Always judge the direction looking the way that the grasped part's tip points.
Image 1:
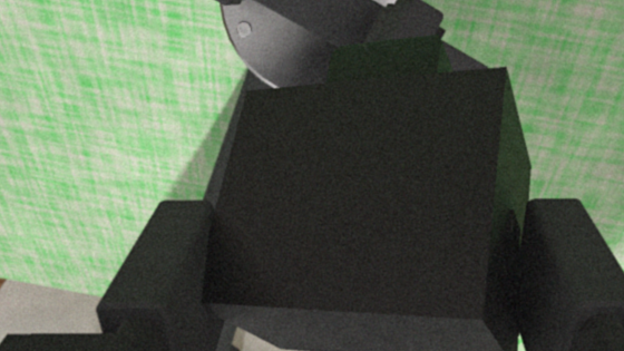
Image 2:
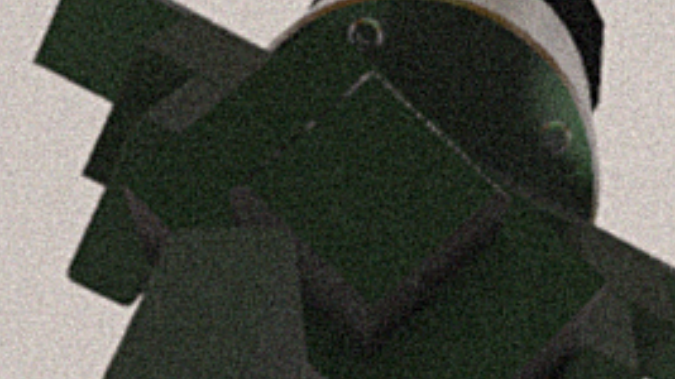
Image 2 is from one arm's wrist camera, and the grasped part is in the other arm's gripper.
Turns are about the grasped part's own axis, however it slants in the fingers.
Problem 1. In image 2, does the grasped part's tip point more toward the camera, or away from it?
Toward
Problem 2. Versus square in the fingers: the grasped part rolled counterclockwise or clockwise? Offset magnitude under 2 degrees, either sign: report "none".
Counterclockwise
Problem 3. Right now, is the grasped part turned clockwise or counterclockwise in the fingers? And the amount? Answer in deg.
Counterclockwise, 20 degrees
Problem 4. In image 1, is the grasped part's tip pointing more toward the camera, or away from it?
Away
